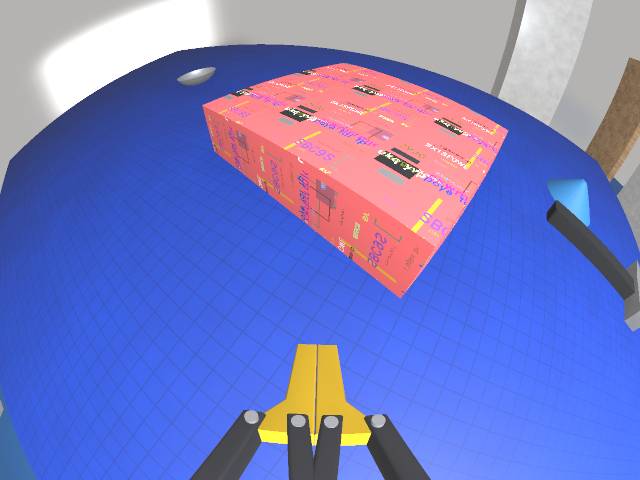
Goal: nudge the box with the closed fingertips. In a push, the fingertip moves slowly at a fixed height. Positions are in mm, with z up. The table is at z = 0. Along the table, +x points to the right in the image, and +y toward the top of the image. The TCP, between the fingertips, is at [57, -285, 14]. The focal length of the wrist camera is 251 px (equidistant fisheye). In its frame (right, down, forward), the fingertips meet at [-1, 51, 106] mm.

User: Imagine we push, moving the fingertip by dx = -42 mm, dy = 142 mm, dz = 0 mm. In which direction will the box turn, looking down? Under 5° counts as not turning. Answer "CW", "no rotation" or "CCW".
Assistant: CW
